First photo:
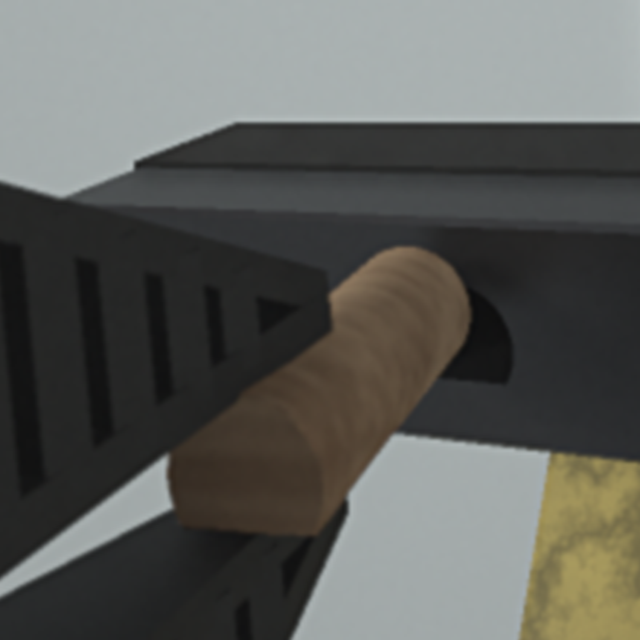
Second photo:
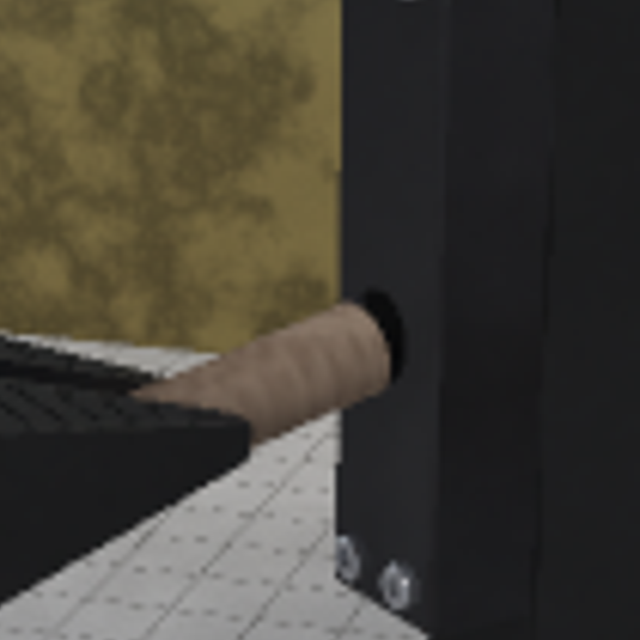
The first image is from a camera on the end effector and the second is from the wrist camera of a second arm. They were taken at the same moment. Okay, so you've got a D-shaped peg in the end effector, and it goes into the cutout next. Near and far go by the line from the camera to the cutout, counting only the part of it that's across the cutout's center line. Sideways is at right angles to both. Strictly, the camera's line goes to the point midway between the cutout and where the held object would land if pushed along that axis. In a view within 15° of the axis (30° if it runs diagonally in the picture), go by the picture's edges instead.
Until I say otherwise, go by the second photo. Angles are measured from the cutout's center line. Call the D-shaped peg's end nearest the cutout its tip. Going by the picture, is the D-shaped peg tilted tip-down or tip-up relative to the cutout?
tip-up

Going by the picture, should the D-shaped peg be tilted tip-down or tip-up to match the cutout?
tip-down

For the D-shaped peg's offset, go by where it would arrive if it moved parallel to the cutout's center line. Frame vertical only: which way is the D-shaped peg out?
Toward the bottom

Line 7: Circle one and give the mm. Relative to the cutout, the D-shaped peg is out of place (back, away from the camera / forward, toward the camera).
Forward, toward the camera, 6 mm

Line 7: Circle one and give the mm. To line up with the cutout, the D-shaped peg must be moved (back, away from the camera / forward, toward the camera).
Back, away from the camera, 6 mm

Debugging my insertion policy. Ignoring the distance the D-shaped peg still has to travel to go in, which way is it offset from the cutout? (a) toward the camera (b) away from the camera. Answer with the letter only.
a
